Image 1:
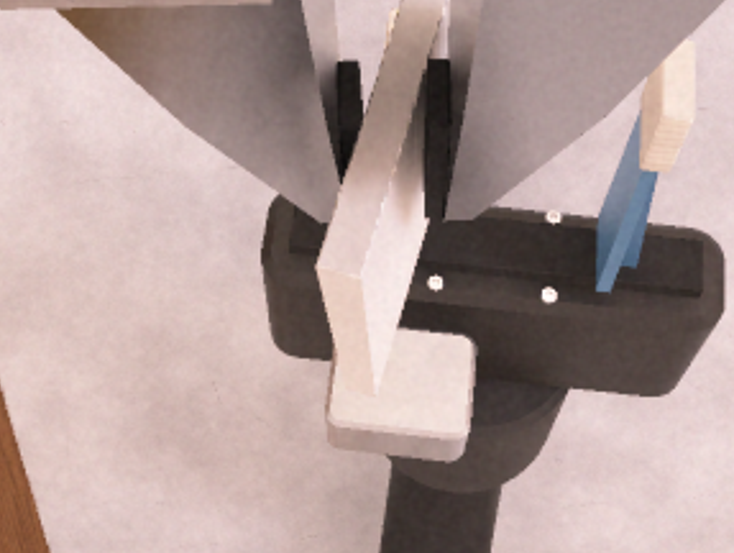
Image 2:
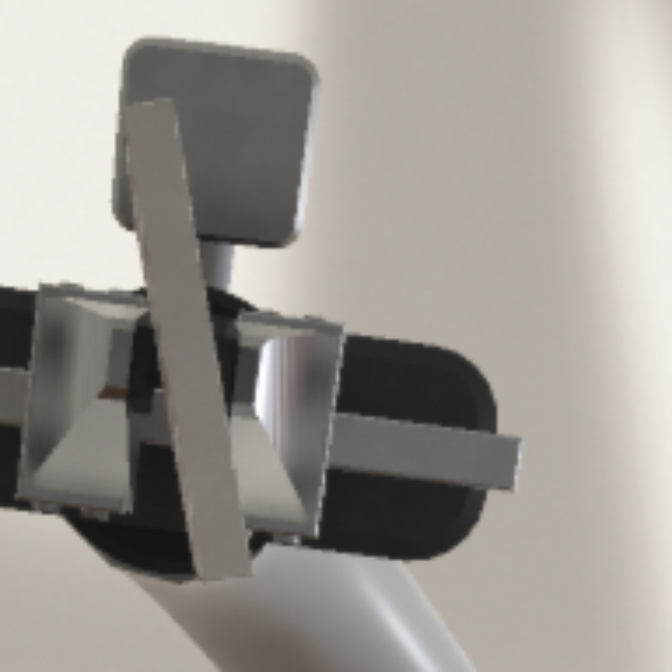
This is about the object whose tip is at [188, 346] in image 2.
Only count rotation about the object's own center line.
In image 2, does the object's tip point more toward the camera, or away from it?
toward

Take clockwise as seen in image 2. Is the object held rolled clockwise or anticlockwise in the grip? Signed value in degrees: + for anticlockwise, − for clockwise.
17

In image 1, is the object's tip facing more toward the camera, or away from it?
away

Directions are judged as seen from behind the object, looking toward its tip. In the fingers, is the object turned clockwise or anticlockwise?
clockwise
